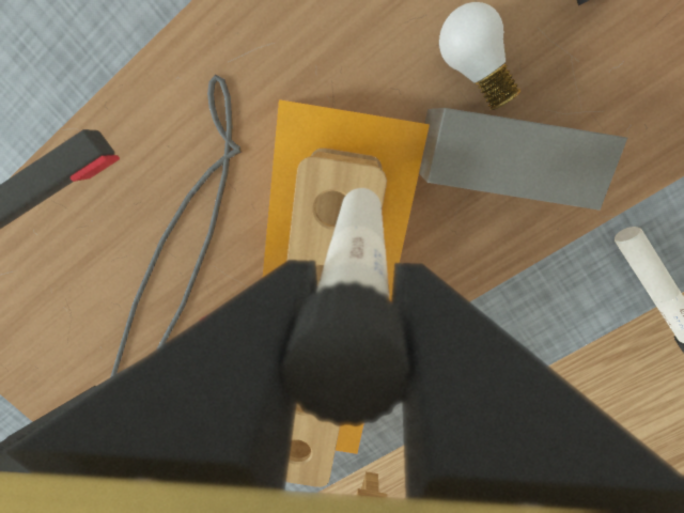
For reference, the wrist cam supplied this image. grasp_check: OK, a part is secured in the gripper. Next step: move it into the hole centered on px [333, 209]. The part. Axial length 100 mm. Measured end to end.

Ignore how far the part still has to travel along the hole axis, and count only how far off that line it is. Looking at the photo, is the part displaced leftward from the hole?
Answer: No

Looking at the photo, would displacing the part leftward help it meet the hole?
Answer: Yes

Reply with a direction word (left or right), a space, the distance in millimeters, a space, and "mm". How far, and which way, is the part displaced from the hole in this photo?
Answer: right 12.4 mm

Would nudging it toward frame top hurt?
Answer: Yes

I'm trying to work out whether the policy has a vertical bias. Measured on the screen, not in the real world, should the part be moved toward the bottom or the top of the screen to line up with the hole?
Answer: Bottom
